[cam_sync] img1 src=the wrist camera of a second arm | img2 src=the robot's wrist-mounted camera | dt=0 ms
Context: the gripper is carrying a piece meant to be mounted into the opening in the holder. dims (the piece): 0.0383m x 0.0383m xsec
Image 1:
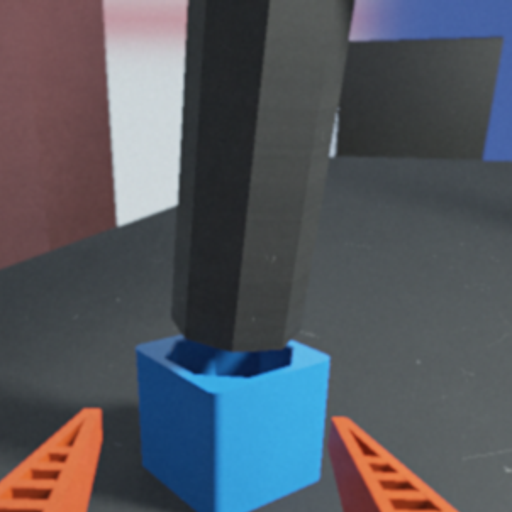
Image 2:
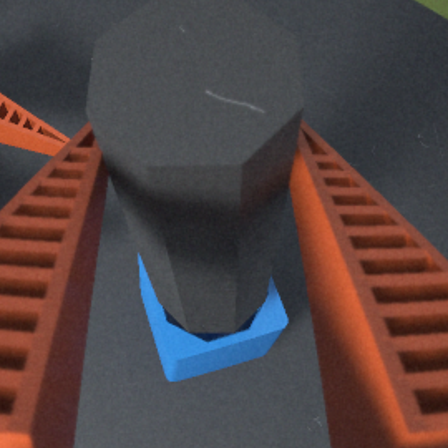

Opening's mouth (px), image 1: (230, 352)
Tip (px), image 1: (235, 324)
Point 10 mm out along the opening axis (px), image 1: (230, 323)
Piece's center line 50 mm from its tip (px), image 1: (253, 159)
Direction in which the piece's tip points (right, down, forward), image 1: [-0.08, 0.86, 0.50]
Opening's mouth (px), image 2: (212, 287)
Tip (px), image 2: (211, 282)
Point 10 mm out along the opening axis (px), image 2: (214, 278)
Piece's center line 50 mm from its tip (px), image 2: (207, 231)
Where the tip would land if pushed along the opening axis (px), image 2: (209, 290)
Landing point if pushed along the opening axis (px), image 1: (235, 352)

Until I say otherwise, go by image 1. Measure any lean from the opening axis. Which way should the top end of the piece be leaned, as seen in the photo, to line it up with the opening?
Left

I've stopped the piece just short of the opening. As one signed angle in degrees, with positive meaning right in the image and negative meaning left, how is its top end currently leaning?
5°

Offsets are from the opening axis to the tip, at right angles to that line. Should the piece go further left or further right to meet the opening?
left

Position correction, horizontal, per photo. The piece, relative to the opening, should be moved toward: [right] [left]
Left

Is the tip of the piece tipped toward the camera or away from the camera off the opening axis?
Away

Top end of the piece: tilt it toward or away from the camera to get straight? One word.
away

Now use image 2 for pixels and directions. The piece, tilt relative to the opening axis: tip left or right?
Right

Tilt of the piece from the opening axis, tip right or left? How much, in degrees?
Right, 5 deg

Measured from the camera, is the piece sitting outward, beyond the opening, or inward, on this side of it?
Inward

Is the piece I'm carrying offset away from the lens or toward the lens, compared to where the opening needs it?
It's offset toward the lens.
